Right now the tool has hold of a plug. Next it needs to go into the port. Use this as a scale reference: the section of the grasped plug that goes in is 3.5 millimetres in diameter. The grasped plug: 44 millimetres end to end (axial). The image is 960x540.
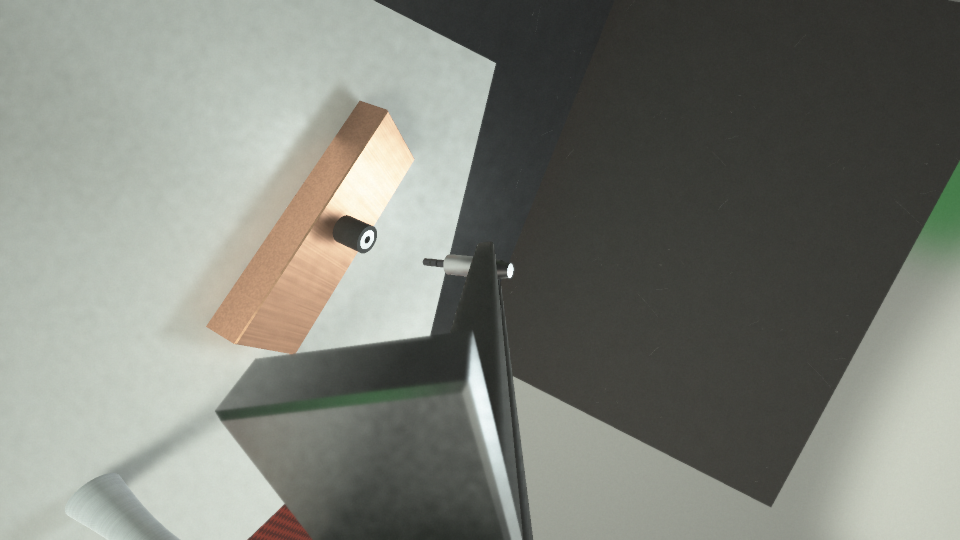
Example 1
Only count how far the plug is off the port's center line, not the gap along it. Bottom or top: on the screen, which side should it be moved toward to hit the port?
bottom

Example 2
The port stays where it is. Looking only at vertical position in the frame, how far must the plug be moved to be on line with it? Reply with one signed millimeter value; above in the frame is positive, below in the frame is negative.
-1.7 mm

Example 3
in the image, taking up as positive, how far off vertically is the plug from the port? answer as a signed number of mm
+1.7 mm

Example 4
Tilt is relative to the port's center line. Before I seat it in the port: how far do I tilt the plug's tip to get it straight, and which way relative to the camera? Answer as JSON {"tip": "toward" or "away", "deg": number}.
{"tip": "toward", "deg": 14}

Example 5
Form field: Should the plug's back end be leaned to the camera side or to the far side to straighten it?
The back end should be leaned 14° to the far side.

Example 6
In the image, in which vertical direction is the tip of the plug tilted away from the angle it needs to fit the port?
Down

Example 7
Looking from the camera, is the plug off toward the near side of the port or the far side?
Near side

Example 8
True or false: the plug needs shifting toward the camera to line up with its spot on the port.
False
